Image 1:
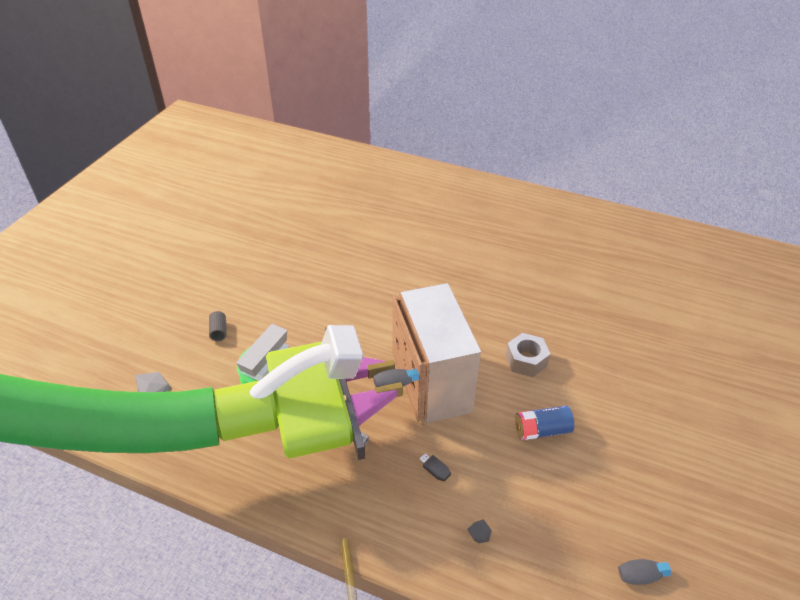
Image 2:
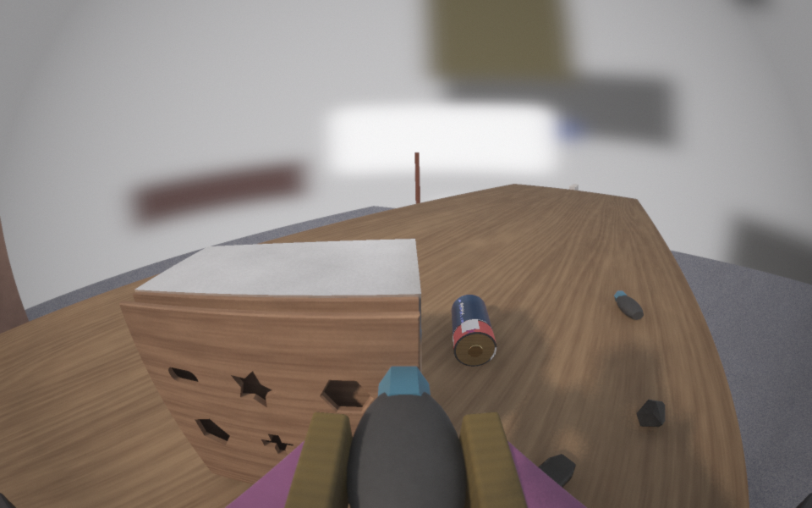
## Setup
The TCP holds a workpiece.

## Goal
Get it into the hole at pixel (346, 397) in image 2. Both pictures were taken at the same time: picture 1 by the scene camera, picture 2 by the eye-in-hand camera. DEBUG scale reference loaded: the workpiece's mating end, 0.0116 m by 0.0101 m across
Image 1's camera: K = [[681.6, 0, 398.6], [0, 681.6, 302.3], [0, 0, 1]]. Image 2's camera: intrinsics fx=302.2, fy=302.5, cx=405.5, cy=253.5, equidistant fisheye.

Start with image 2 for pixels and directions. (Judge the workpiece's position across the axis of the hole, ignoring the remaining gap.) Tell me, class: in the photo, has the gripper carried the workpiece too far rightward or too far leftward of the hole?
It has carried it too far rightward.
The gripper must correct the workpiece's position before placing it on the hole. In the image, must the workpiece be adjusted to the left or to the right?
To the left
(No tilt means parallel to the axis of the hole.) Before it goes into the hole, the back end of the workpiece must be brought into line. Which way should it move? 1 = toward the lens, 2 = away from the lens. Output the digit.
2
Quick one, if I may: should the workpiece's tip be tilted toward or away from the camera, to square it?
Toward
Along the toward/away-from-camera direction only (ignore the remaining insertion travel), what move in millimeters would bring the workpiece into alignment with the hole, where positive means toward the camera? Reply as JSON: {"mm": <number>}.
{"mm": -8.5}
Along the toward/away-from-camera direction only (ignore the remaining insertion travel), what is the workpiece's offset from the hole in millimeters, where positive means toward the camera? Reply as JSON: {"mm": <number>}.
{"mm": 8.5}
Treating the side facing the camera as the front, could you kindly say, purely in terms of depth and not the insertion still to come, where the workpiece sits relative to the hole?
In front of it
